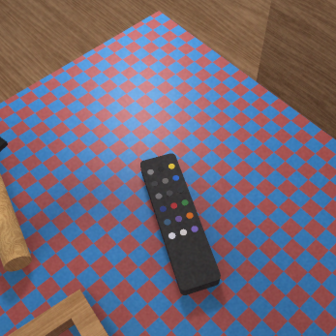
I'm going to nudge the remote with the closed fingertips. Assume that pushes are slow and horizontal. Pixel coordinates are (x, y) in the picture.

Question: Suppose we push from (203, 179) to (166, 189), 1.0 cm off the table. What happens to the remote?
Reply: It slides, and turns counterclockwise by about 15° (seen from above).
